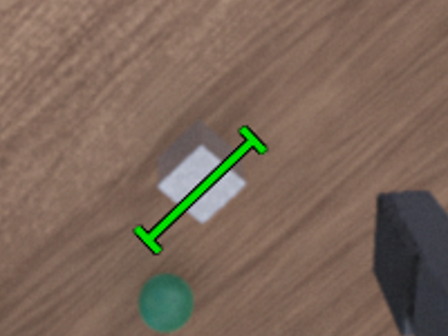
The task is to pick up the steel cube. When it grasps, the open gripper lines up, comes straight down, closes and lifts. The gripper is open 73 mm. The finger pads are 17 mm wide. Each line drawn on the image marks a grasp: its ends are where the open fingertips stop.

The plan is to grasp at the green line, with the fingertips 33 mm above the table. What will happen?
The fingers miss it, and close on air.
